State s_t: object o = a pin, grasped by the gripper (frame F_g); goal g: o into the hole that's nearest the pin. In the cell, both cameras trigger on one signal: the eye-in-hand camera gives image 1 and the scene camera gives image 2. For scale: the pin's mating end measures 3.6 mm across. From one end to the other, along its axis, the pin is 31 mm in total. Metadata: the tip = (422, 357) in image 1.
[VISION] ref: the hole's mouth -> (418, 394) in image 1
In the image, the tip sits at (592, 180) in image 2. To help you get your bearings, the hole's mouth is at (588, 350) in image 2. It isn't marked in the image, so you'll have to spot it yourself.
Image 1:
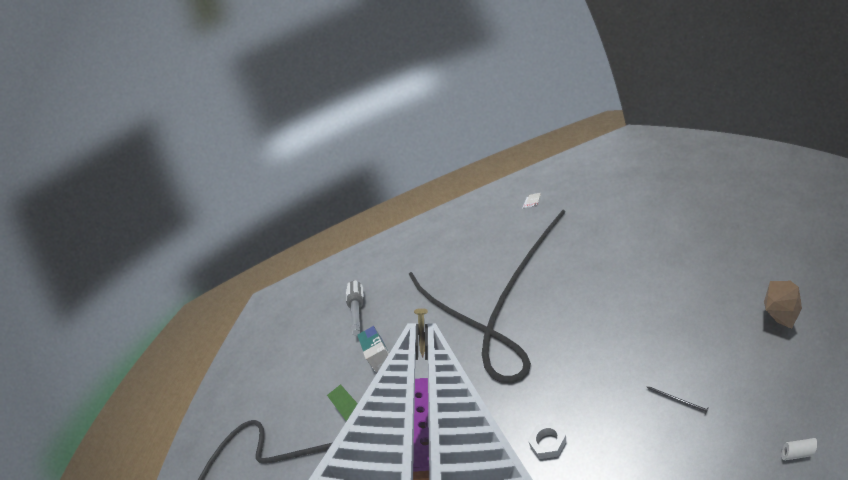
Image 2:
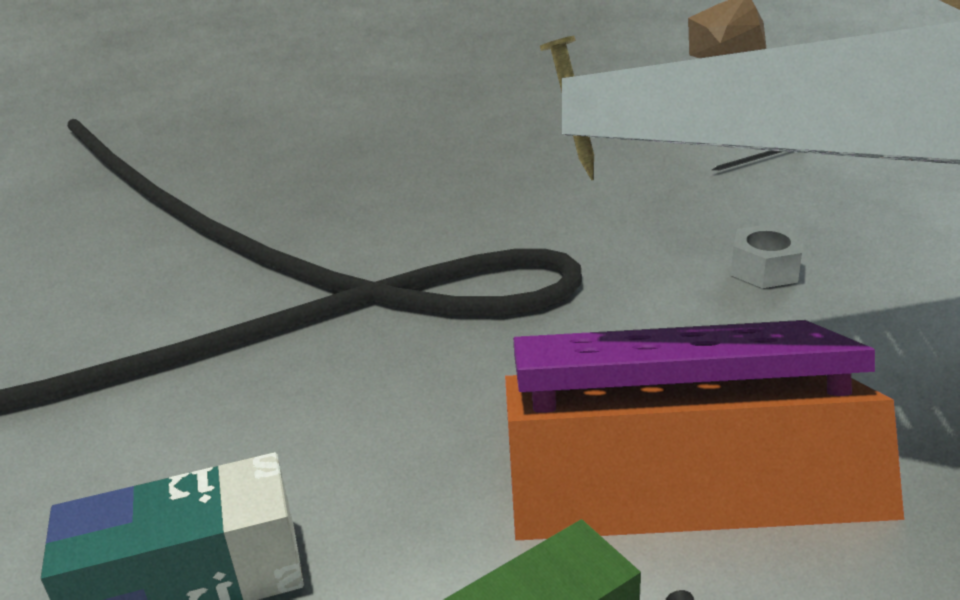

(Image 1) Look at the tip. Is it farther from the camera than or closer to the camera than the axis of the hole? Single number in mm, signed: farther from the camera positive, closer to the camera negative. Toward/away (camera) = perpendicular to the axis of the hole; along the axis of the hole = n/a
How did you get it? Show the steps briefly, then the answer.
Image 1: tip at (422, 357), hole at (418, 394)
Image 2: tip at (592, 180), hole at (588, 350)
Let g be the gap along the axis, d the offset away from image 1's camera, and s the offset to the right in image 1
s ≈ 1.3 mm
In image 1 it looks 23.2 mm out along the axis: 0.66 g + 0.76 d = 23.2
In image 2 it looks 37.9 mm out along the axis: 0.98 g + 0.01 d + 0.18 s = 37.9
Solving: g = 38.5 mm, d = -2.9 mm
So: -2.9
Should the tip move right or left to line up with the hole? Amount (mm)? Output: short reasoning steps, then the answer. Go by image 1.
Tip at (422, 357), hole at (418, 394)
Gap along the axis ≈ 38.3 mm
Pushed straight in, it lands at (420, 397)
Its miss has a component of 1.9 px right
Scale that way ≈ 1.46 px/mm
Offset = 1.9 / 1.46 = 1.3 mm
So: Left, 1.3 mm
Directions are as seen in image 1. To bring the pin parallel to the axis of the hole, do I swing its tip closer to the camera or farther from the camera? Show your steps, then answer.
If it were straight, the pin would be seen about 48° from end-on
It's seen about 60° from end-on
Its rear end leans 60 - 48 = 12° farther from the camera, so its tip points closer to the camera
So: Farther
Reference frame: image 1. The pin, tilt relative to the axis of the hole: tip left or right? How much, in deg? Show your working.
Tip at (422, 357)
30 mm back along its center line: (420, 312)
If it were straight, that would be at (424, 317)
The difference has a component of 4.1 px left
At about 1.77 px/mm, that's 4.1 / 1.77 = 2.3 mm
Its rear end leans asin(2.3 / 30) = 4° that way, so its tip points right
So: Right, 4°
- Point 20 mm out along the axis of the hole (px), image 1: (419, 375)
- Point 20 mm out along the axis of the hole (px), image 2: (584, 262)
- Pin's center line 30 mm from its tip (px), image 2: (558, 47)
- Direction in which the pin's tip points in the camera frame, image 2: [0.27, 0.95, 0.16]
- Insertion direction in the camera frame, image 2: [0.06, 0.99, 0.12]
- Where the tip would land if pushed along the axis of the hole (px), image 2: (600, 348)
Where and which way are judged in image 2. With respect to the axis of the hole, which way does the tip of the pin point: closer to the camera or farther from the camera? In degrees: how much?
Farther, 4°
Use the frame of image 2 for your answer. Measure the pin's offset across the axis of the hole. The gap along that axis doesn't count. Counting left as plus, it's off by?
-2.6 mm
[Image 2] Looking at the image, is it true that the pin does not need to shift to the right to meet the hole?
Yes
